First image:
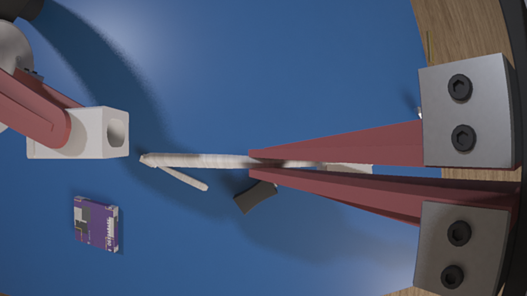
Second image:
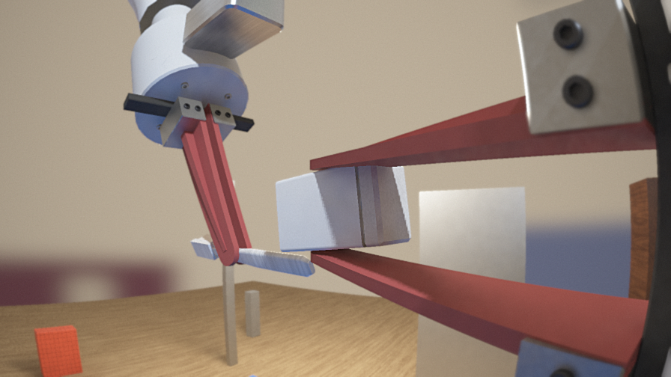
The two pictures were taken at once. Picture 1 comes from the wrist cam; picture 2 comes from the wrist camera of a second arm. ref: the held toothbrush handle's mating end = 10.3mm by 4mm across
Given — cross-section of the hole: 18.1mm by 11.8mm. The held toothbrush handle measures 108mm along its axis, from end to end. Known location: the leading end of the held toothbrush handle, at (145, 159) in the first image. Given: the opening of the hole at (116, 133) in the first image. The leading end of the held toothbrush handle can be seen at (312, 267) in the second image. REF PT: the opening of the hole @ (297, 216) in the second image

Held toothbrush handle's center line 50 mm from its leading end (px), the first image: (247, 162)
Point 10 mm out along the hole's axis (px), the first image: (137, 132)
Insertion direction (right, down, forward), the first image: [-1.00, 0.01, -0.08]
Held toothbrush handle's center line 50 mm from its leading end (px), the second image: (244, 256)
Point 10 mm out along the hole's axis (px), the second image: (279, 219)
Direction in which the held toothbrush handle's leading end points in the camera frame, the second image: [0.76, -0.05, -0.65]
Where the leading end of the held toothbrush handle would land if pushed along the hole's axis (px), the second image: (322, 267)
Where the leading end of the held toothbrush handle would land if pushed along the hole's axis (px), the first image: (135, 159)

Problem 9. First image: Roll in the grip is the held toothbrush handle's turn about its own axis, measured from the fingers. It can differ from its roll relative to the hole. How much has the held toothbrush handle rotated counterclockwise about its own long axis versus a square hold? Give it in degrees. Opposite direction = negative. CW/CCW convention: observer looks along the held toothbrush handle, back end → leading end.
-25

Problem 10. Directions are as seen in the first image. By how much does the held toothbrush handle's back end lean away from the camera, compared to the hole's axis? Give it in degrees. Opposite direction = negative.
-6

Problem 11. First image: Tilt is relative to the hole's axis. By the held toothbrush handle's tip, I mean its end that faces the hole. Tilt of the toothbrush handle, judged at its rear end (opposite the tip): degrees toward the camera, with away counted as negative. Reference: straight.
6°

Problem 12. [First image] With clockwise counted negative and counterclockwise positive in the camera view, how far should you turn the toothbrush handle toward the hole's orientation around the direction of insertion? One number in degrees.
+26°

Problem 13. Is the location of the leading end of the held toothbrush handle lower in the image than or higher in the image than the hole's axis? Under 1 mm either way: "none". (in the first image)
Lower

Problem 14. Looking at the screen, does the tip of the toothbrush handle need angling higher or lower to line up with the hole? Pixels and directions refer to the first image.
Lower

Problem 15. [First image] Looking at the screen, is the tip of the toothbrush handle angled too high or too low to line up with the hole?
Too high

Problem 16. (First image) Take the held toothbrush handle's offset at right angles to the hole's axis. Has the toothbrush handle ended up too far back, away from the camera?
Yes
